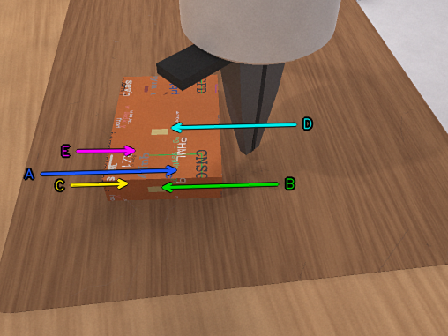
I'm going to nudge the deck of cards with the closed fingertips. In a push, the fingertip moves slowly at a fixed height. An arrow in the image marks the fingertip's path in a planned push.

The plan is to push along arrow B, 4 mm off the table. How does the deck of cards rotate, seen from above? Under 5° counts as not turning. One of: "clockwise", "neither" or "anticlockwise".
clockwise
